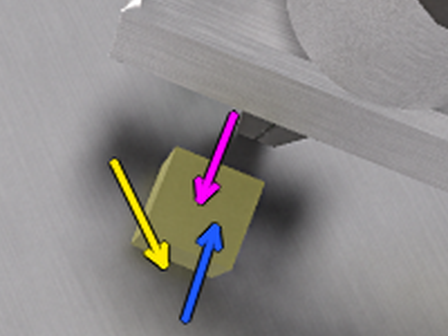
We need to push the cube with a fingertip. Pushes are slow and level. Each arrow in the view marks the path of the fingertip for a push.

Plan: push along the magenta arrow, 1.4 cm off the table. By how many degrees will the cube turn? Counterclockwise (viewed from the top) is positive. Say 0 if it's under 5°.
0

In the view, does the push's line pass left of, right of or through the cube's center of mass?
Through it

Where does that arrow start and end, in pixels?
From [234, 114] to [200, 199]
